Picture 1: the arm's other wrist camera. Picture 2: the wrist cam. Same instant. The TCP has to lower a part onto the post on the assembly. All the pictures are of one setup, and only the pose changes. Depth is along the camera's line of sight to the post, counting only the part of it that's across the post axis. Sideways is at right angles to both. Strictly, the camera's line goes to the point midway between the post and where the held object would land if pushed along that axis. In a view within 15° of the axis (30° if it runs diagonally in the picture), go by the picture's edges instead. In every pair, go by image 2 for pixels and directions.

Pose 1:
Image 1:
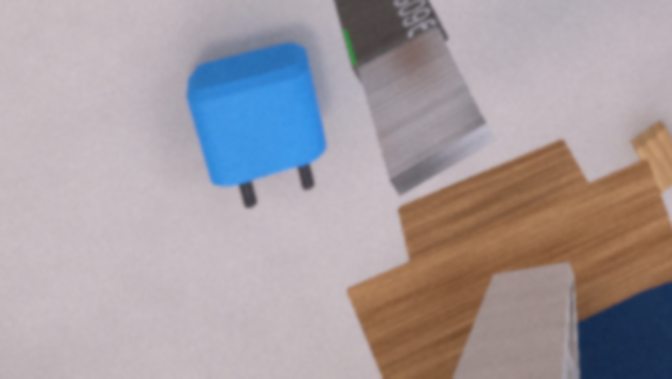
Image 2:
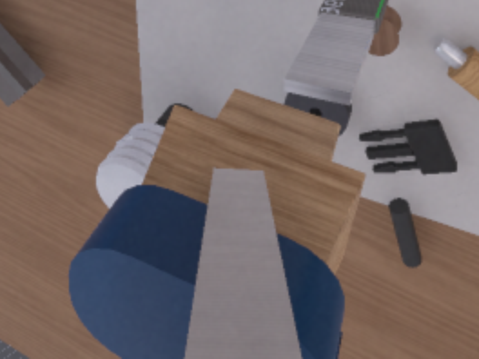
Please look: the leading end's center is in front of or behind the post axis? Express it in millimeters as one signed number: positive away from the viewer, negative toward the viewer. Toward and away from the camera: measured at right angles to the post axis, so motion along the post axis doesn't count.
1.5
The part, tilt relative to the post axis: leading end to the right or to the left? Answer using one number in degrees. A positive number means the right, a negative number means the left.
-2
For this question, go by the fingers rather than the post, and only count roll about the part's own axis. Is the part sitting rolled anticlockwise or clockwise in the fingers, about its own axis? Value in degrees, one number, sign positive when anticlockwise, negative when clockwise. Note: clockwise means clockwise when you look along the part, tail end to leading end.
-1
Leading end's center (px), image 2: (282, 125)

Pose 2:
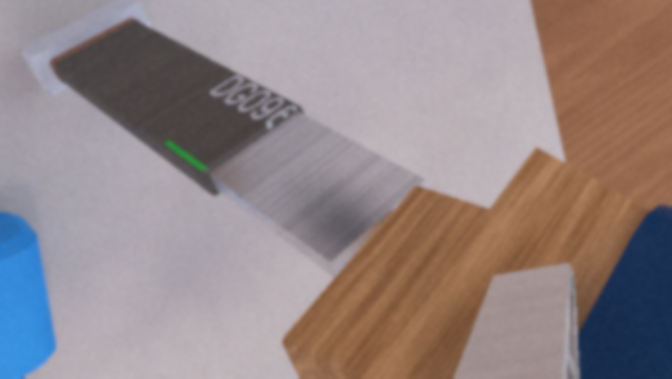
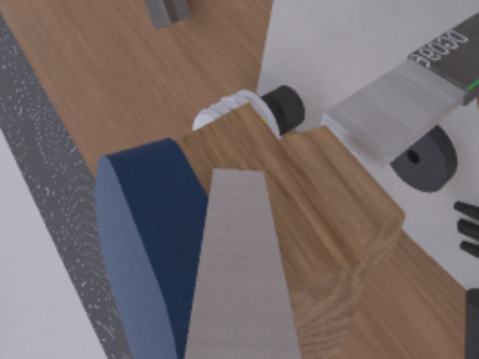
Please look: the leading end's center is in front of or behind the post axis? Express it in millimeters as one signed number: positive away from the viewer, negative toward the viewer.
-2.6
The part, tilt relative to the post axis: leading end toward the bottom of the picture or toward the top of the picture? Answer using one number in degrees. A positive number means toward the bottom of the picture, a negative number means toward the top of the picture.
12
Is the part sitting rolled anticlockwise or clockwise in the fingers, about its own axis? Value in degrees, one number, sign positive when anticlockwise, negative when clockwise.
0
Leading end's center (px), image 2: (356, 185)
